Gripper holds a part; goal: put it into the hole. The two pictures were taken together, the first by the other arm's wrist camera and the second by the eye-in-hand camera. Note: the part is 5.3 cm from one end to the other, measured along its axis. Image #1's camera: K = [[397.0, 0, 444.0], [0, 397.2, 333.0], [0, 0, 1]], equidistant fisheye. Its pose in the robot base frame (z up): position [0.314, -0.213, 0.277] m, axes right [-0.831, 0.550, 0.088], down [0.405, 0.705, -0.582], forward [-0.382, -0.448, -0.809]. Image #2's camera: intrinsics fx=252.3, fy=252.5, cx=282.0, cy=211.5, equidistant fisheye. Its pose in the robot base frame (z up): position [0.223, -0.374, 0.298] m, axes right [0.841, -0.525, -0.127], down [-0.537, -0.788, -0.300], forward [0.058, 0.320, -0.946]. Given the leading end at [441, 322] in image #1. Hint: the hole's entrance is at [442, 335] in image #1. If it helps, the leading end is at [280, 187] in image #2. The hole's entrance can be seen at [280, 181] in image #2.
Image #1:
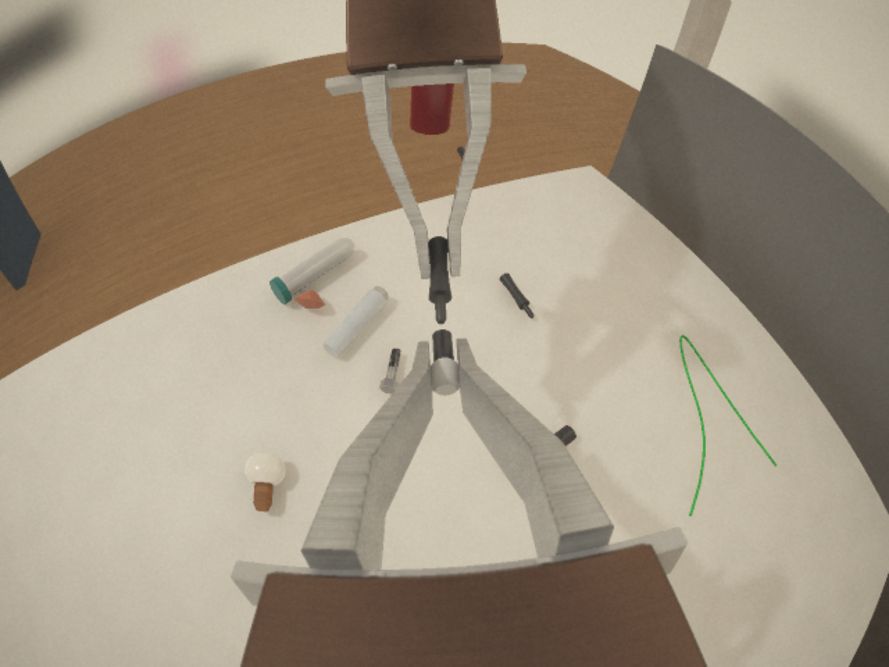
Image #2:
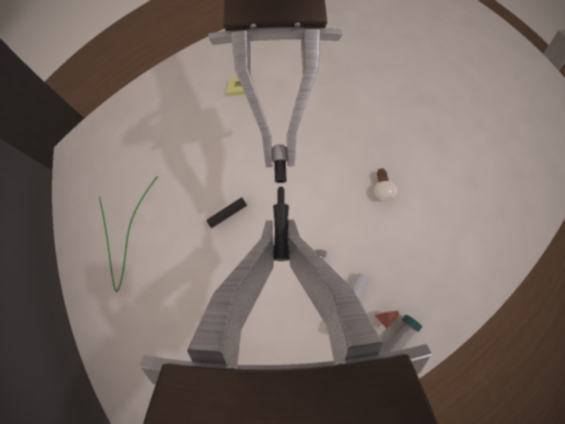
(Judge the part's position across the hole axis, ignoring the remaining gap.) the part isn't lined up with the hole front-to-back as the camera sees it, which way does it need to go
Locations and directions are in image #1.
back, away from the camera
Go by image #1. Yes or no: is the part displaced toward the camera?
Yes
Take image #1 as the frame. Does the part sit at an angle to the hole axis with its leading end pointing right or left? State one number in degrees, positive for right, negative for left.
-2
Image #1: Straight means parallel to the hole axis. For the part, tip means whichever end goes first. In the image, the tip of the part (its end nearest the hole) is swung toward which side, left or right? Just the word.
left
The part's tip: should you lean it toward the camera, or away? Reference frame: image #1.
toward
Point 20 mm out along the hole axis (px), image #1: [439, 304]
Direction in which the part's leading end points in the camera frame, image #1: [0.03, 0.83, -0.55]
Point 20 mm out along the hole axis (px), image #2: [281, 207]
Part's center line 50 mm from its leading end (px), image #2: [281, 255]
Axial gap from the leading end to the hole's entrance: 5.7 mm
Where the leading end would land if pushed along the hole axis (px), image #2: [280, 179]
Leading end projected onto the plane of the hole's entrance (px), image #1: [441, 331]
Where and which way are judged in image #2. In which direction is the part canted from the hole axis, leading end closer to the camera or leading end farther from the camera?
Farther
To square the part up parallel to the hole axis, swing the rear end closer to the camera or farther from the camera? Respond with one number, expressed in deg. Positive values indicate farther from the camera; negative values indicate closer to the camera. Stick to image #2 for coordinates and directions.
+6
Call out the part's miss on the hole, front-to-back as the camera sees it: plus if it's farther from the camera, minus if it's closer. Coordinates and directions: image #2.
-2.7 mm
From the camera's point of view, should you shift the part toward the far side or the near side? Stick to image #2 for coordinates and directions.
The far side
